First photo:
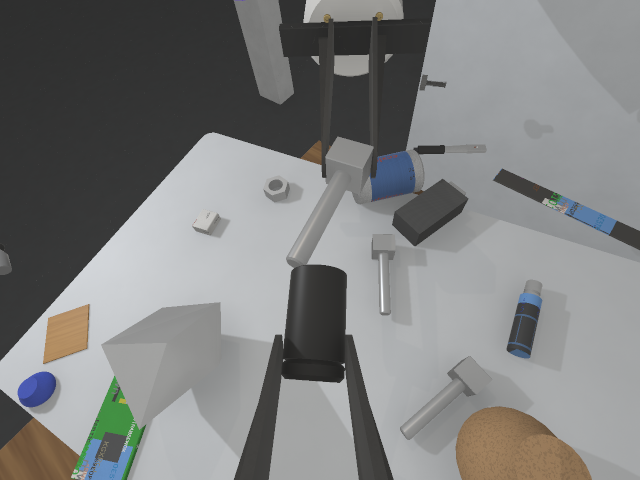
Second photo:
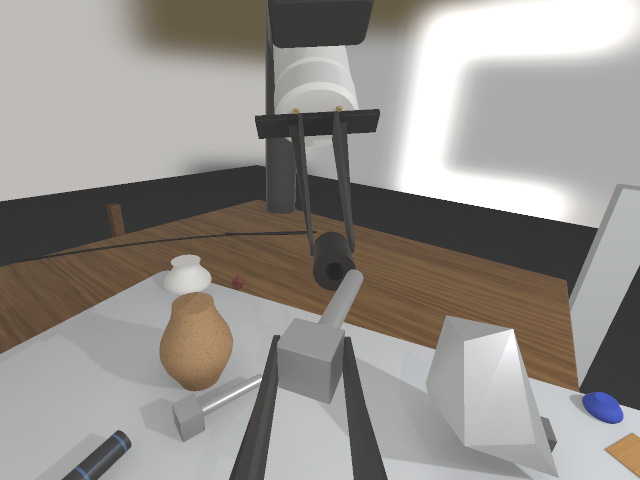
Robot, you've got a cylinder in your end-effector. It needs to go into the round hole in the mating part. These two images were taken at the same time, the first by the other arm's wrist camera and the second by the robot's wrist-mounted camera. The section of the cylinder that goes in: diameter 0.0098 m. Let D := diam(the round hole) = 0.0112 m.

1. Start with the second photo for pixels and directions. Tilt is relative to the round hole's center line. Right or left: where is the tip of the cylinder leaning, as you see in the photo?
right

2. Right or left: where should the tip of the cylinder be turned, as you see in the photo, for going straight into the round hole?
left

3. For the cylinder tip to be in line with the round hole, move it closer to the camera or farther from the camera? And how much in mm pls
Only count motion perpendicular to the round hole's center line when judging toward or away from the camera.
Closer, 4 mm

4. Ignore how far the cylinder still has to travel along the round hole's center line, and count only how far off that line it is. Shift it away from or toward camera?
Toward

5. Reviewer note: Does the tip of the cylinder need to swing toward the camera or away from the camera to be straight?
The tip needs to swing 1.8° away from the camera.

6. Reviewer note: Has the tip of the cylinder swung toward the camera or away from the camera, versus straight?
The tip has swung 1.8° toward the camera.
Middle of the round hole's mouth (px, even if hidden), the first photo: (318, 273)
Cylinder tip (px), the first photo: (294, 264)
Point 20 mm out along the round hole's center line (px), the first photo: (321, 233)
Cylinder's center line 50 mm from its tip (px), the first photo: (337, 187)
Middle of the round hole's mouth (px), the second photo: (334, 271)
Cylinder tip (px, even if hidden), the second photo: (355, 276)
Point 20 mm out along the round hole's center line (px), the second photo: (336, 286)
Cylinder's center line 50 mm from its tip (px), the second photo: (326, 331)
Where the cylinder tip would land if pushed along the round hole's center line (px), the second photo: (354, 273)
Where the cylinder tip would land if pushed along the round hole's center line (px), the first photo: (293, 273)

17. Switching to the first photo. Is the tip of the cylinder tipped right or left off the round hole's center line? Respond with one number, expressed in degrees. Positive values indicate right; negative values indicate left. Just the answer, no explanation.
-21.5

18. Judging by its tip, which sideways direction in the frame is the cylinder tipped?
Left
